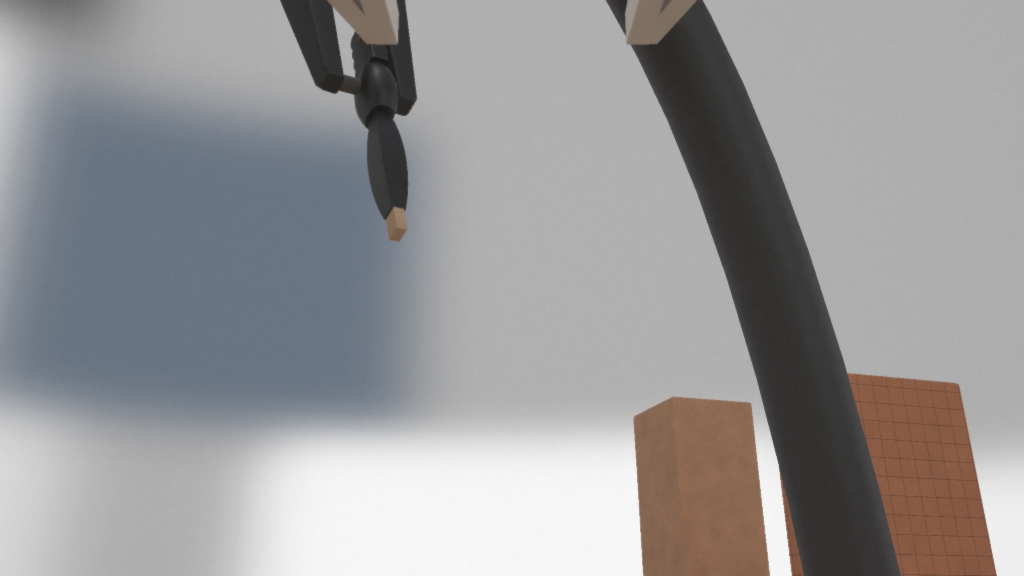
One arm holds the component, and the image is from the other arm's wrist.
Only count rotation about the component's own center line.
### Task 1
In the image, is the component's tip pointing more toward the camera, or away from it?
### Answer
Toward
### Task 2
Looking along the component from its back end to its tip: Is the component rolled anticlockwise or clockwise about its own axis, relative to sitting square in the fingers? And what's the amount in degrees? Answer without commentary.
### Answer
4 degrees clockwise
